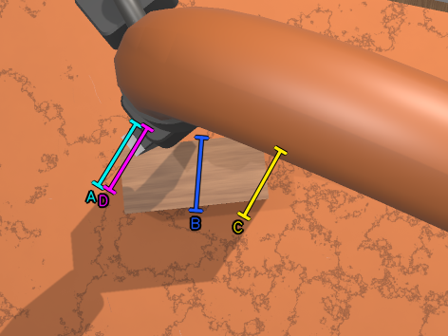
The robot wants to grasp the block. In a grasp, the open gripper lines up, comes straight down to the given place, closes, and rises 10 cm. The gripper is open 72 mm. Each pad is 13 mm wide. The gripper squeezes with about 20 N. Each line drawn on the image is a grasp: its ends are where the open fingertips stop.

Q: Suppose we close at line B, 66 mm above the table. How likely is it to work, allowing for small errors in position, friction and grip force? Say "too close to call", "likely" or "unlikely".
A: likely
